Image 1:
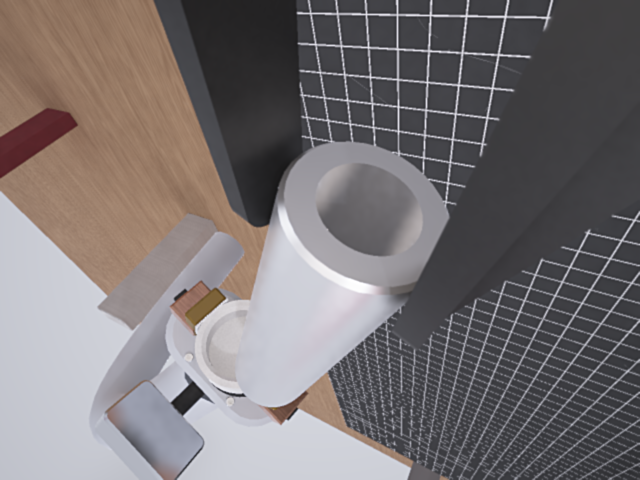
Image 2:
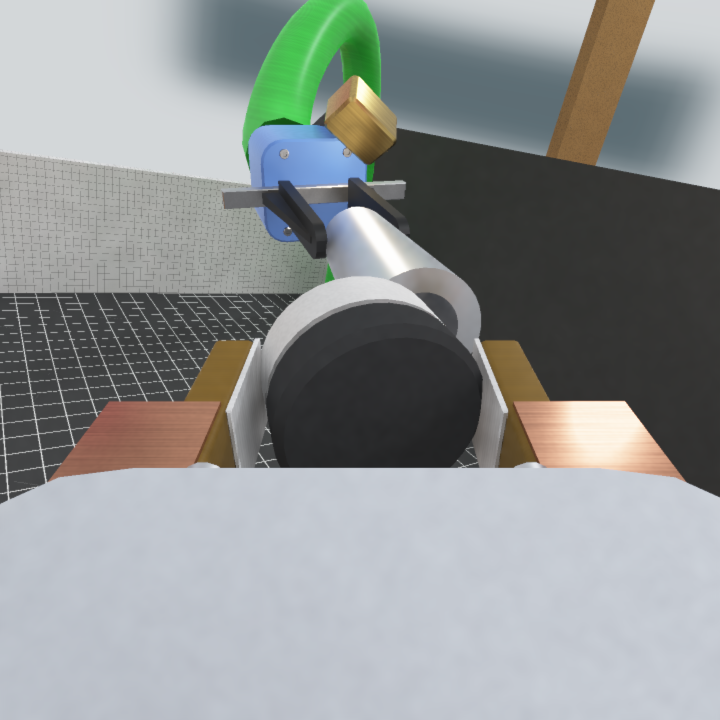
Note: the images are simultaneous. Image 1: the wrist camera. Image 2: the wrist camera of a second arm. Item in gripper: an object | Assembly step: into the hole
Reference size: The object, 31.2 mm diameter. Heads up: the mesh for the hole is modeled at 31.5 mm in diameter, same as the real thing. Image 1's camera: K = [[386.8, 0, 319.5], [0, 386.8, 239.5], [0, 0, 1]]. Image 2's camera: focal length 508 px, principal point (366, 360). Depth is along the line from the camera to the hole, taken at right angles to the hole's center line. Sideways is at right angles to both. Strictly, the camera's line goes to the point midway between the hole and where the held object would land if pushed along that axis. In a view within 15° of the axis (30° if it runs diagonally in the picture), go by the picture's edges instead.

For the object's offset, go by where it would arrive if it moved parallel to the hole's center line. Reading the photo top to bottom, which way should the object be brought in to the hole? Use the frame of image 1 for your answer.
Toward the top
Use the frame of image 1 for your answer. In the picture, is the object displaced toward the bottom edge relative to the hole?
Yes
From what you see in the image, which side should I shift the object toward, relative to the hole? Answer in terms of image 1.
The left
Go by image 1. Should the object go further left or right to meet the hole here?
left
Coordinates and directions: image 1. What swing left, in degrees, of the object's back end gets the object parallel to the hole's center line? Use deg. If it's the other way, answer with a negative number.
+9
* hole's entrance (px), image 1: (240, 341)
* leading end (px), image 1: (273, 366)
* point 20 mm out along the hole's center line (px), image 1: (236, 327)
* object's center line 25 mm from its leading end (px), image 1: (283, 349)
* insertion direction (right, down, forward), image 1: [-0.08, 0.51, 0.85]
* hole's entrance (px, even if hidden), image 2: (353, 364)
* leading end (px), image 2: (421, 329)
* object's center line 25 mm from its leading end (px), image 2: (399, 300)
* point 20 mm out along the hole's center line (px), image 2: (333, 325)
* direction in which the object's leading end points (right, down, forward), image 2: [0.16, 0.40, -0.90]
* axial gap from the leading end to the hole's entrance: 12.4 mm
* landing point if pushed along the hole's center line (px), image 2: (440, 352)
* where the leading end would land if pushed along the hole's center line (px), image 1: (274, 372)
